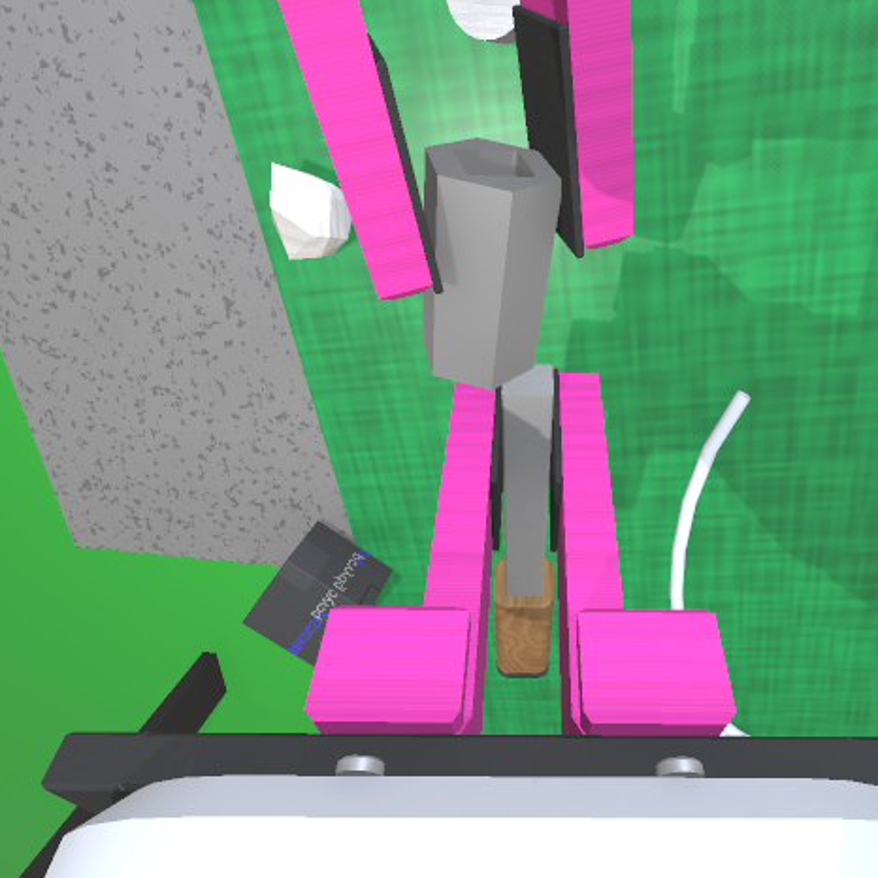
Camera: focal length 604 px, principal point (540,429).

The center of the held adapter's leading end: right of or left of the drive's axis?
Left
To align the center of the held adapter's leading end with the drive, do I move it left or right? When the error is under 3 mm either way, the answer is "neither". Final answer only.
Right
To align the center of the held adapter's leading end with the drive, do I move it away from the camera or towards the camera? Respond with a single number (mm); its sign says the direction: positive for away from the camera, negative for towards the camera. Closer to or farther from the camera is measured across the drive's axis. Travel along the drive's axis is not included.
0.0
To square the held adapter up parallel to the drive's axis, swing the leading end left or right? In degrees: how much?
Right, 6.3 deg
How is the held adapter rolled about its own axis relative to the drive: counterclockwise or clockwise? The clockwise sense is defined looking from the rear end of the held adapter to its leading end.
Counterclockwise
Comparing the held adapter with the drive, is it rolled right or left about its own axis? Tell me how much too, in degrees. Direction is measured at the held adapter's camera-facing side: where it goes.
Right, 16.9 deg
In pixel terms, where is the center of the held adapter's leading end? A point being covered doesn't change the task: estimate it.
(477,355)
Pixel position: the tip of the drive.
(528,379)
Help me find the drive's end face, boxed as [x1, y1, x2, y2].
[501, 363, 554, 396]
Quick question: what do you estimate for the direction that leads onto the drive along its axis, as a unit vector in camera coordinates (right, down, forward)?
[-0.03, 0.74, 0.68]
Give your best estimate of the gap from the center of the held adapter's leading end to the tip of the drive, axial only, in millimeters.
5.6 mm
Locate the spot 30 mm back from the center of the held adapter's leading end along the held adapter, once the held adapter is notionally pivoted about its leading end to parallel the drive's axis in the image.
(468,186)
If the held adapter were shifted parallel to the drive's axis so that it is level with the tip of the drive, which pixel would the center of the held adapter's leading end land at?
(478,380)
